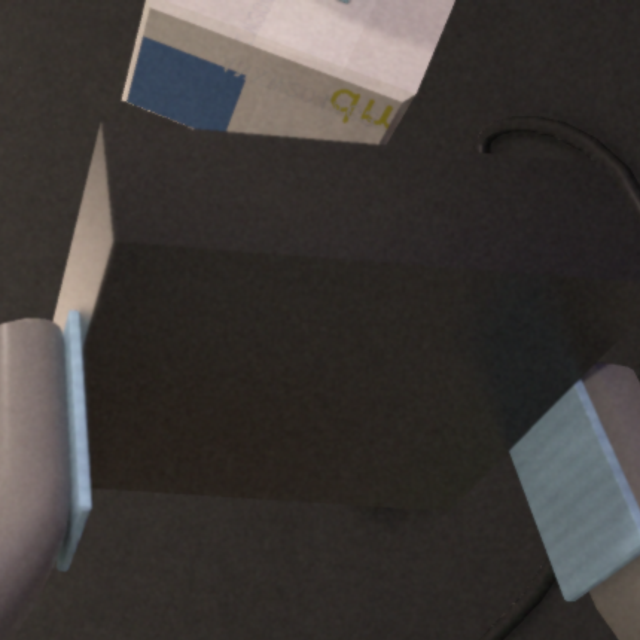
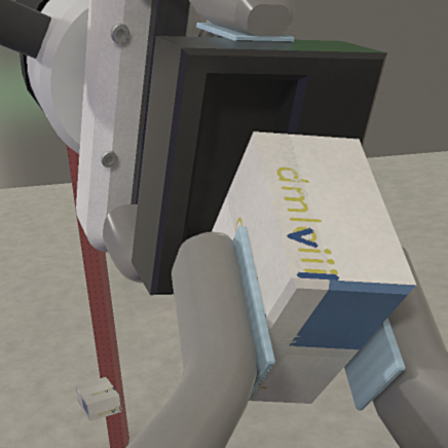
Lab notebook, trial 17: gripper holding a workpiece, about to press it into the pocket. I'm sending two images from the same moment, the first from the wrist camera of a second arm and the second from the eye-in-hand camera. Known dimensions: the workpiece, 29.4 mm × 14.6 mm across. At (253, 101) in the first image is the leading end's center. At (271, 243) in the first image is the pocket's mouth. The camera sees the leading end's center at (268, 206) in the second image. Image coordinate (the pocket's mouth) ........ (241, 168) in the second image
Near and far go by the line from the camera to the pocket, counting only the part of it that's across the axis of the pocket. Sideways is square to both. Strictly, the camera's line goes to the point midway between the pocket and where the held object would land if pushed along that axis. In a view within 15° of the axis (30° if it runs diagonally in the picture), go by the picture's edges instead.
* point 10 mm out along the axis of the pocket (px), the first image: (255, 177)
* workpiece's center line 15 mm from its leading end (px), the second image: (287, 284)
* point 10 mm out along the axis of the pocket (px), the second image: (264, 187)
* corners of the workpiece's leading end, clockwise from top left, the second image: (256, 133), (348, 139), (277, 264), (202, 259)
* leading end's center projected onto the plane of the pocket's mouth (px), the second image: (223, 168)
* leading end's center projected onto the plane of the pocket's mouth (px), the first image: (282, 219)

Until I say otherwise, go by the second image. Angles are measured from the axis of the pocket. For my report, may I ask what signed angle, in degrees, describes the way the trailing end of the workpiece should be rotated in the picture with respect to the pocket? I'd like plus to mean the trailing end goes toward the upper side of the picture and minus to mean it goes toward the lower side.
+26°

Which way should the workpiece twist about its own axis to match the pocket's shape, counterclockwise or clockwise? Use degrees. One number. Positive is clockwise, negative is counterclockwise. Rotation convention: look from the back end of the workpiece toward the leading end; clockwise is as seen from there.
0

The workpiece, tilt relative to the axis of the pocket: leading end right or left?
right

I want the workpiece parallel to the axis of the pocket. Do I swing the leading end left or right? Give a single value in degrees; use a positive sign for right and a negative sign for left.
-8

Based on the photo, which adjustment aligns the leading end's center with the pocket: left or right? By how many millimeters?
3 mm right

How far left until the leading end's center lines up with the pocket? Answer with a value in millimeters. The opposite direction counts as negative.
-3
